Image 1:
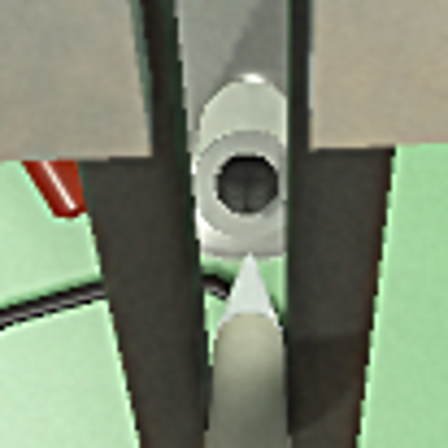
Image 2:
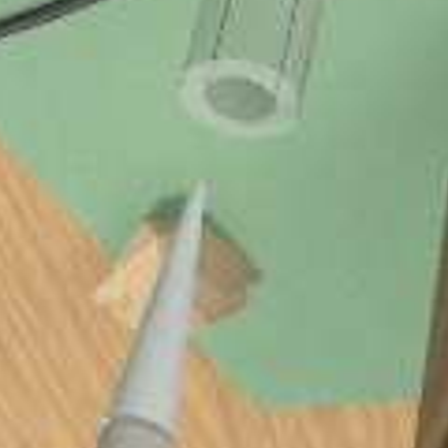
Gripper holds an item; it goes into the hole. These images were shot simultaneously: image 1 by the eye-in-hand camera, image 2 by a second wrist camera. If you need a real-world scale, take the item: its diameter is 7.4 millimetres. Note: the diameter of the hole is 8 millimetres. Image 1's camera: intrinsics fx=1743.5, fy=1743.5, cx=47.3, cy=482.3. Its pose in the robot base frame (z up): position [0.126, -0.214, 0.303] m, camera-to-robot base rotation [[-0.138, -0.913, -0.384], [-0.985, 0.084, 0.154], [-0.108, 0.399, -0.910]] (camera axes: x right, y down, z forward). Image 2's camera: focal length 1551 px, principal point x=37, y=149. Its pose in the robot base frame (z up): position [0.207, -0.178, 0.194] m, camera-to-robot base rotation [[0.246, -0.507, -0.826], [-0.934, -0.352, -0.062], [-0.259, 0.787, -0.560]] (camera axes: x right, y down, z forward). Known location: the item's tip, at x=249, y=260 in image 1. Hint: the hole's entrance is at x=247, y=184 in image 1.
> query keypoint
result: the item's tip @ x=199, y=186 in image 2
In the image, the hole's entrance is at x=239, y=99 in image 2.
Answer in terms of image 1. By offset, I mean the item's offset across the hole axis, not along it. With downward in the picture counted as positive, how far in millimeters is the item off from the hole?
+7.5 mm

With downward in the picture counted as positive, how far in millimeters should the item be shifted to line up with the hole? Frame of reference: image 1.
-7.5 mm

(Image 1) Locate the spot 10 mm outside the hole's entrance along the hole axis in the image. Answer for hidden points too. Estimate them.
x=246, y=205

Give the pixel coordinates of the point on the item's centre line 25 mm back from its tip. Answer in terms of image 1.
x=248, y=325

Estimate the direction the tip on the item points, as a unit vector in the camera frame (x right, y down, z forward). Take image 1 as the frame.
[0.11, -0.40, 0.91]

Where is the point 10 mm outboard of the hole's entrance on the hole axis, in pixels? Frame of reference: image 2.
x=221, y=170

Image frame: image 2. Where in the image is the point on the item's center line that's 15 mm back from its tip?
x=171, y=298

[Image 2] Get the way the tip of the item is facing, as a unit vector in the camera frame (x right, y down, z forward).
[0.26, -0.79, 0.56]

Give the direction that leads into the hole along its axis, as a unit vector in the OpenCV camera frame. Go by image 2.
[0.26, -0.79, 0.56]

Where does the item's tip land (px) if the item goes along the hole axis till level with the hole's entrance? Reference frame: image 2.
x=212, y=132

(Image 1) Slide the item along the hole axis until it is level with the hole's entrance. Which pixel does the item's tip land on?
x=249, y=243

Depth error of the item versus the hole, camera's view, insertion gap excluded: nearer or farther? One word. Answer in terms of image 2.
farther
